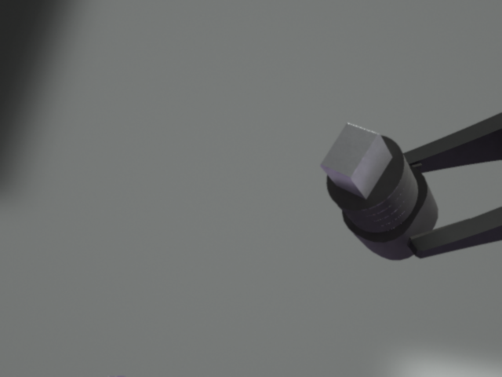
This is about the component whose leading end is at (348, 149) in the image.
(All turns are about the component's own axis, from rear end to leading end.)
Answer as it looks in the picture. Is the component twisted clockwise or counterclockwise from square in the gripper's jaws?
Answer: Counterclockwise

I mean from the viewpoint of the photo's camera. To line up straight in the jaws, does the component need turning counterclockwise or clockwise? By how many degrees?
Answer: 27.0° clockwise
